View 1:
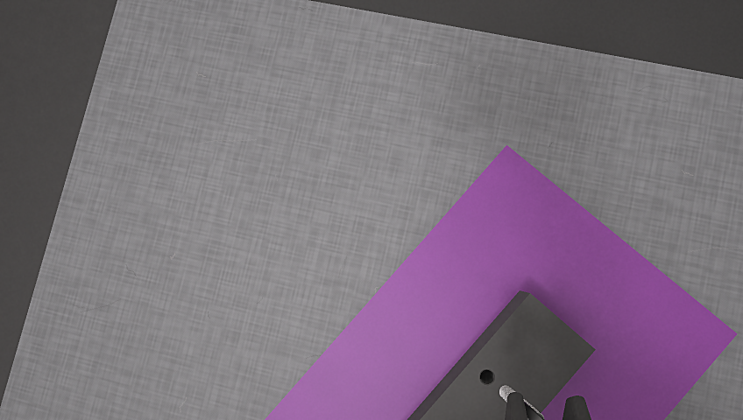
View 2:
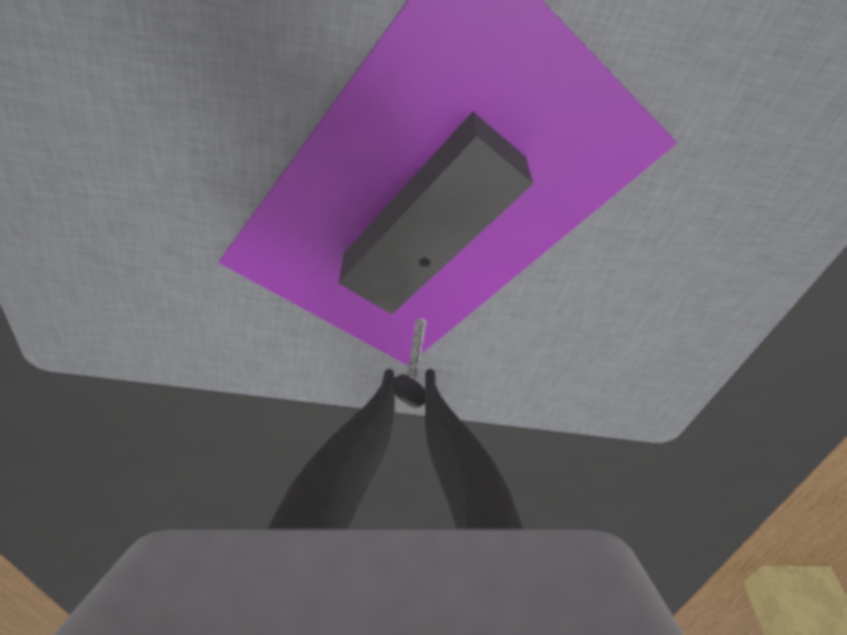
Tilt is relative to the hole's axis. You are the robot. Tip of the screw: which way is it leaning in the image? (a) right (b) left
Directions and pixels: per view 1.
b
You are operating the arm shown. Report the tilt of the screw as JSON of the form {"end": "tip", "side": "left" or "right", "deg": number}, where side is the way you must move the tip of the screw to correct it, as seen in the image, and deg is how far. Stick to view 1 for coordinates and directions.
{"end": "tip", "side": "right", "deg": 6.3}
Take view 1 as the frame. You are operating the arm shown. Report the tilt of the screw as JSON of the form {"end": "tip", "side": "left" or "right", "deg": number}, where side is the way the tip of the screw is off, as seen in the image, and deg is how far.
{"end": "tip", "side": "left", "deg": 6.3}
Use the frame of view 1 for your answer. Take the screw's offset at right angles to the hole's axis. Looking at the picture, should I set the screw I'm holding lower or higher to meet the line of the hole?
lower
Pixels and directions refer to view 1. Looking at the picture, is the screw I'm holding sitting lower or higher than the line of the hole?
higher
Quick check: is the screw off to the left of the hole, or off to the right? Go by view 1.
It's off to the right.
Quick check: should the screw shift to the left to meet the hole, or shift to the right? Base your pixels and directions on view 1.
It should shift to the left.
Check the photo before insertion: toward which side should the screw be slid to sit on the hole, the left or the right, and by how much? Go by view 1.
The left, 1.5 mm
